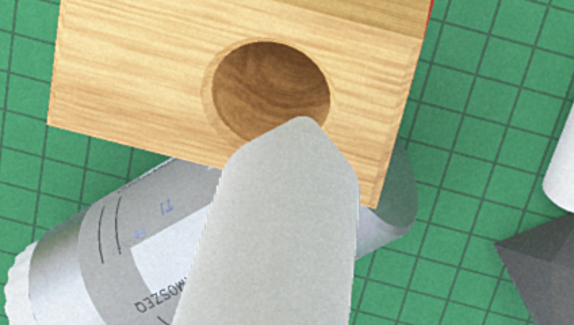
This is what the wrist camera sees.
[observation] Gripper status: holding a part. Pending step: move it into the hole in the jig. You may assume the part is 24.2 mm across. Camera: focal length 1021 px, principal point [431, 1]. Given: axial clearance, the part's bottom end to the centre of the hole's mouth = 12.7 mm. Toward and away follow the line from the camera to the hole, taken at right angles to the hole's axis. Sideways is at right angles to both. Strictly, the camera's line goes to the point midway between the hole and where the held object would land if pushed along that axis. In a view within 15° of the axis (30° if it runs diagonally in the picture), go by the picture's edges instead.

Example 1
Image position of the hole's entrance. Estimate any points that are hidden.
[269, 99]
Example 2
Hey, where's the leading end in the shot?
[303, 130]
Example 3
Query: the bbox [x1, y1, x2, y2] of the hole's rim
[209, 45, 329, 151]
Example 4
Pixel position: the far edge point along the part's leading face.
[297, 142]
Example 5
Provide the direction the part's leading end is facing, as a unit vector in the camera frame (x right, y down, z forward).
[-0.01, -0.39, 0.92]
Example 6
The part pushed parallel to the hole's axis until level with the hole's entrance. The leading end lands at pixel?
[315, 98]
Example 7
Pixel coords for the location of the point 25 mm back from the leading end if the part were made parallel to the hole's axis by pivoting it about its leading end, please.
[275, 205]
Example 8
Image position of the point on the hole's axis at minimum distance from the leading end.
[254, 131]
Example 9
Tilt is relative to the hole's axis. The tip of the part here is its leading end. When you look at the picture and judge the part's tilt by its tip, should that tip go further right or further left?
The tip should go further right.
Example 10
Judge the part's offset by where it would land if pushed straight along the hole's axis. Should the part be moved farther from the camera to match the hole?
Yes
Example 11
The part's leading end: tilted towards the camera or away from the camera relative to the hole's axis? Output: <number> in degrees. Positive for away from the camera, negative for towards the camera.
2
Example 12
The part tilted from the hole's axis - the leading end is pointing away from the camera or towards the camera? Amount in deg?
2° away
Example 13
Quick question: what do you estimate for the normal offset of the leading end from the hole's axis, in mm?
10
